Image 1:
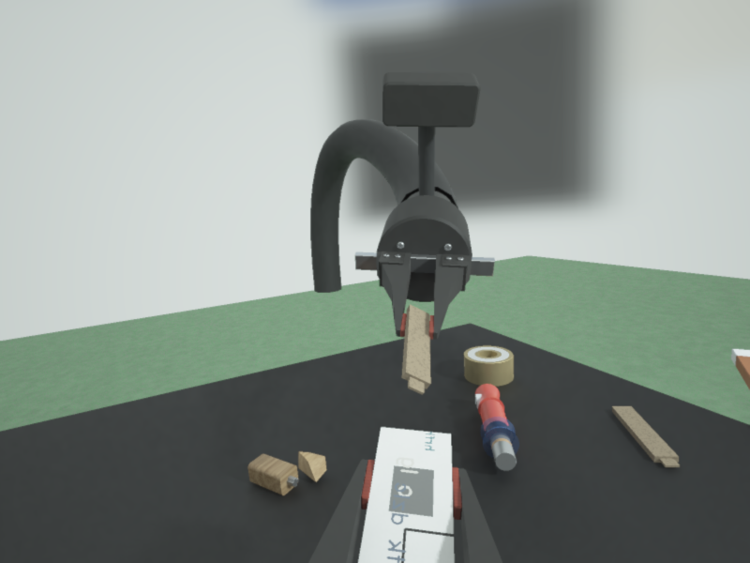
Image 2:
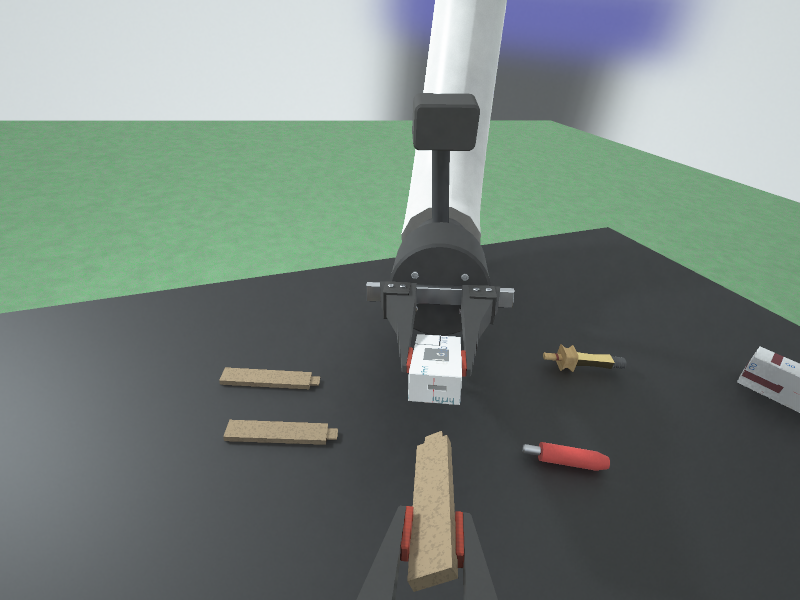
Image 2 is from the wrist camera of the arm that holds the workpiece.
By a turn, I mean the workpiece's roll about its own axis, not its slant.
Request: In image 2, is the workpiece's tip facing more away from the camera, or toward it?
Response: away
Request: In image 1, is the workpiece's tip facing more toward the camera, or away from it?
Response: toward
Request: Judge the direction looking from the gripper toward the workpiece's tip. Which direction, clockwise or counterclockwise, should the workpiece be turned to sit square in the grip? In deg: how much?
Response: 27.4° clockwise
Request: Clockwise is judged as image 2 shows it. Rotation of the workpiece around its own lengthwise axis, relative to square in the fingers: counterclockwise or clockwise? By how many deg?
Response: 27.4° counterclockwise
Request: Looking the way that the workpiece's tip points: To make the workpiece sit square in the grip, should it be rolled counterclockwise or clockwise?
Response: clockwise
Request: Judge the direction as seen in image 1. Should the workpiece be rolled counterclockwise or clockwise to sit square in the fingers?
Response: counterclockwise
